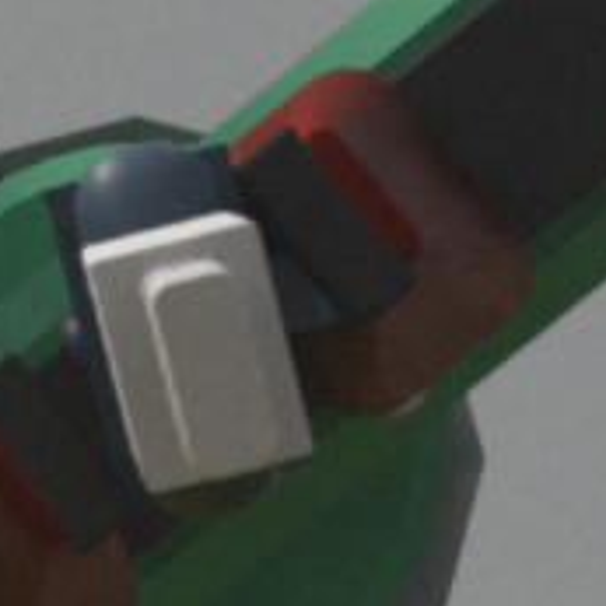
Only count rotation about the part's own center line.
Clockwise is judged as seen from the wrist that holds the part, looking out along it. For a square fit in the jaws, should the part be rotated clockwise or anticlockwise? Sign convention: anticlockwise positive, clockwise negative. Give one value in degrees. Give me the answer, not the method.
-25
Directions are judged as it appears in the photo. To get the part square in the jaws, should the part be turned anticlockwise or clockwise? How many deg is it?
25 deg anticlockwise
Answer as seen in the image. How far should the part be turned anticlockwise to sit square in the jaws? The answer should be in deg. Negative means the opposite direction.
+25
